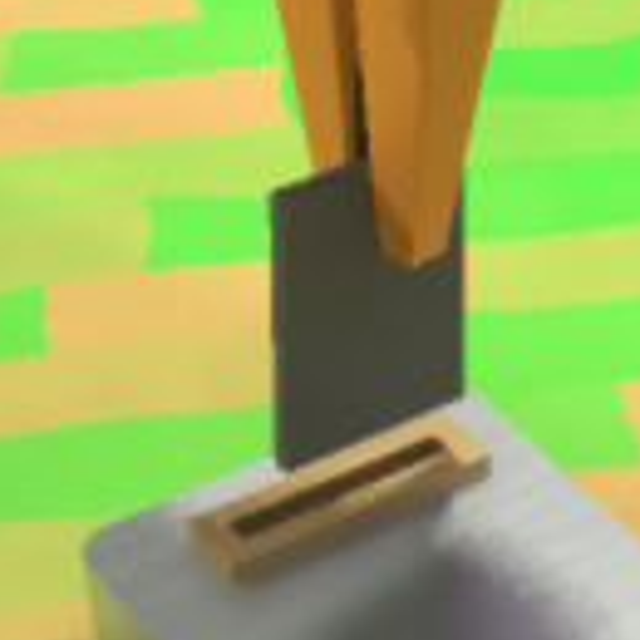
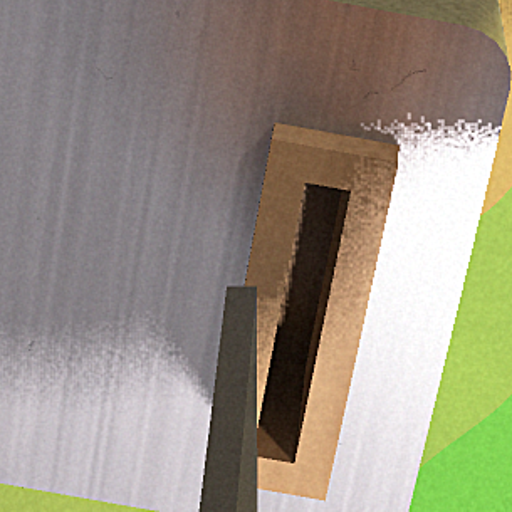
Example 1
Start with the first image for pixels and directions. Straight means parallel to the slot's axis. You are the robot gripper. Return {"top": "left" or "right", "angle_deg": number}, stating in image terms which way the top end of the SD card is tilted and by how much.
{"top": "right", "angle_deg": 4}
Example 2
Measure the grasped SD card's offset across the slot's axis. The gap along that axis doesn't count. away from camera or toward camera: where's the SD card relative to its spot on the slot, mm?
toward camera, 2 mm
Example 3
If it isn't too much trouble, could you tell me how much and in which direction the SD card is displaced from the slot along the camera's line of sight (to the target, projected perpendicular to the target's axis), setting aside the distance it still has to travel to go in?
2 mm toward the camera
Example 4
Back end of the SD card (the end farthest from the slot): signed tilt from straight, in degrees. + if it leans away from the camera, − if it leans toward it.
6°
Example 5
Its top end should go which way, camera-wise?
Toward the camera.
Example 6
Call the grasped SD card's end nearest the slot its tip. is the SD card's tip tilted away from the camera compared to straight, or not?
no
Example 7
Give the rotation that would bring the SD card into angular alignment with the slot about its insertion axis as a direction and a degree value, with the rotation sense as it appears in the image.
clockwise 9 deg
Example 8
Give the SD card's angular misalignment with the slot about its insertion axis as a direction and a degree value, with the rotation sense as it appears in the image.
anticlockwise 9 deg
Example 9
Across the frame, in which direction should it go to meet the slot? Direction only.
left
